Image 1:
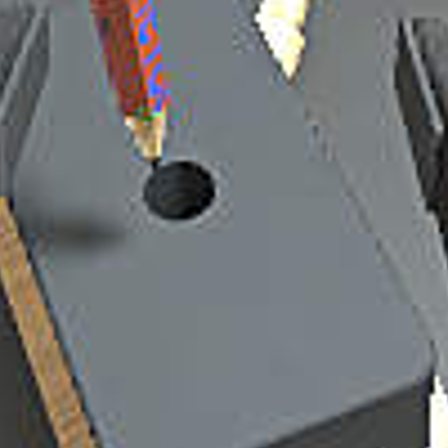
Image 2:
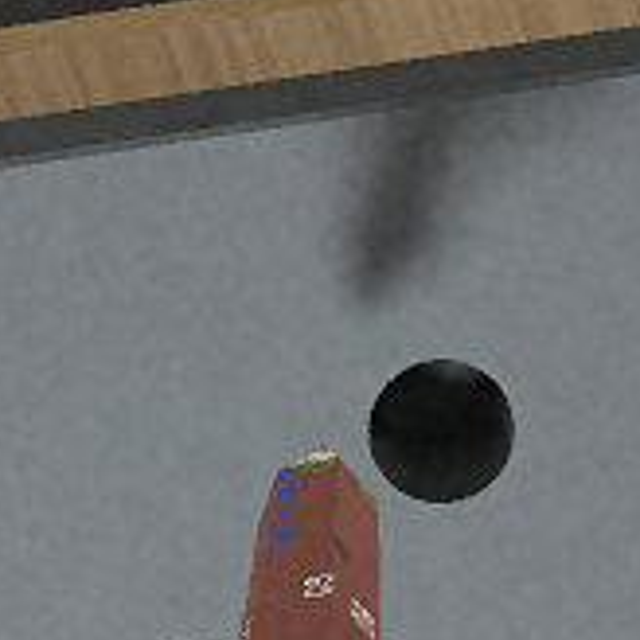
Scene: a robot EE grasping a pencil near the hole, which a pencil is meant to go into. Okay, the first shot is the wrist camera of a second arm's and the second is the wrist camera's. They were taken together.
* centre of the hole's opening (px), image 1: [179, 190]
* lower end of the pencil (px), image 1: [156, 168]
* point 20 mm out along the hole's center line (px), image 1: [169, 131]
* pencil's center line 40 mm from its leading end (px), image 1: [126, 29]
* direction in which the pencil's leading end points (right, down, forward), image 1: [0.06, 0.61, 0.79]
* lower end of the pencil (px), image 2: [323, 452]
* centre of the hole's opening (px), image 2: [441, 432]
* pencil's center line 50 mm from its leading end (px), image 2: [310, 621]
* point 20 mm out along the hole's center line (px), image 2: [450, 484]
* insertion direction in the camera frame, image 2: [-0.02, -0.38, 0.93]
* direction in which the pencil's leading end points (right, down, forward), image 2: [0.00, -0.36, 0.93]
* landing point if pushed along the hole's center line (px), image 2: [324, 389]
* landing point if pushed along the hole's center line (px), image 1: [170, 243]

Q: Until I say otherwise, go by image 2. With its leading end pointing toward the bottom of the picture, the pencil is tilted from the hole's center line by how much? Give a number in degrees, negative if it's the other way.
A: 1

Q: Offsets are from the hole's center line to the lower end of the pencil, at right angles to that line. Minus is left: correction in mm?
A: 12 mm

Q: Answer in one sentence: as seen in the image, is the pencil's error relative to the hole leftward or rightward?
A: Its error is leftward.

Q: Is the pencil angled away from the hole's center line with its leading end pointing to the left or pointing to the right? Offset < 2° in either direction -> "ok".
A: ok

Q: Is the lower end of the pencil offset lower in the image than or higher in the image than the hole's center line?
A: higher

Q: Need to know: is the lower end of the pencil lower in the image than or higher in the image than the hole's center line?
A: higher
